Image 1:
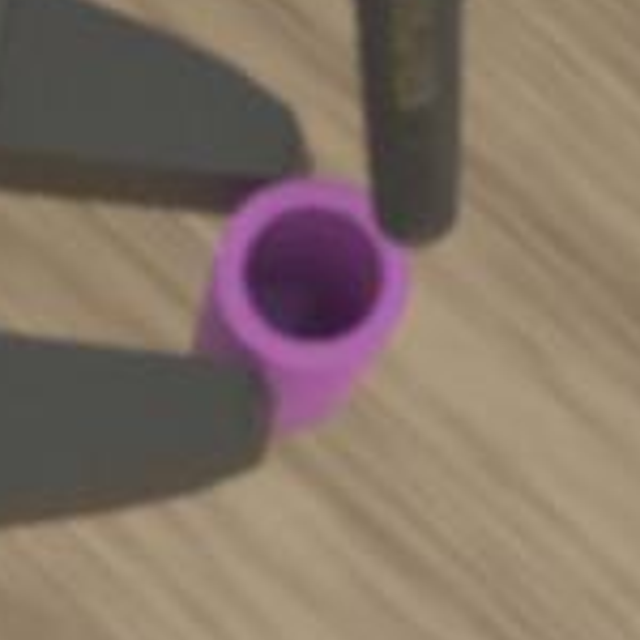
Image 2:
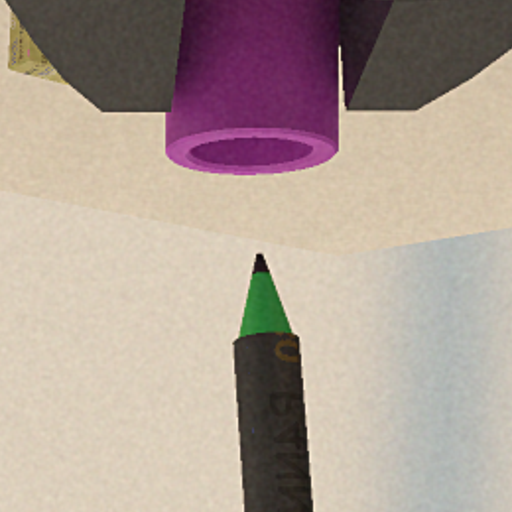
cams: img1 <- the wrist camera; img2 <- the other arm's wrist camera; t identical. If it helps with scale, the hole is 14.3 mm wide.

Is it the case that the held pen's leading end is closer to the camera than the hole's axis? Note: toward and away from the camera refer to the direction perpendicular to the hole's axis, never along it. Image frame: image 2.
No
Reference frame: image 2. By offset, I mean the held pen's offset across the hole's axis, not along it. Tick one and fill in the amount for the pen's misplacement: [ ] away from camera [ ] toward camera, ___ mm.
Away from camera, 8.9 mm
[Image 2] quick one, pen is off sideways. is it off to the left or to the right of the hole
to the right
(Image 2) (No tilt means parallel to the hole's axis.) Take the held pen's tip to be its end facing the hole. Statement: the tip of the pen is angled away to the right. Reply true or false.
false
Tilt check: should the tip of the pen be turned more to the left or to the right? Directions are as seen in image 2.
right
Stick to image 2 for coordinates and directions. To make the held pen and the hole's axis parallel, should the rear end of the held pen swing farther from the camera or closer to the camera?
Farther
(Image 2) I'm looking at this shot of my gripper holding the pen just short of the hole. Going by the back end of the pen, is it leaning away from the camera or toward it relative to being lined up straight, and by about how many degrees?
Toward the camera, 9°
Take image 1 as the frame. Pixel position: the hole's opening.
(313, 272)
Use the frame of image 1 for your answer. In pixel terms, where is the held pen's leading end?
(415, 243)
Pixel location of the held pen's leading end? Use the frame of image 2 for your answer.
(259, 254)
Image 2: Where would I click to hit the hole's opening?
(251, 155)
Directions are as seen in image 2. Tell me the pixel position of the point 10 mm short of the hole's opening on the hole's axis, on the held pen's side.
(250, 240)
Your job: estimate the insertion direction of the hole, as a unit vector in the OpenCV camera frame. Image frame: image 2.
[0.01, -1.00, 0.05]
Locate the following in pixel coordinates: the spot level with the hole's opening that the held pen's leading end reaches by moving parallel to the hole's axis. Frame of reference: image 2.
(260, 173)
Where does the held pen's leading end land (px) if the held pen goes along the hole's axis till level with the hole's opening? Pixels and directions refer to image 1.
(401, 265)
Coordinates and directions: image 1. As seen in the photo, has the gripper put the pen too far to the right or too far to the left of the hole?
It has put it too far to the right.
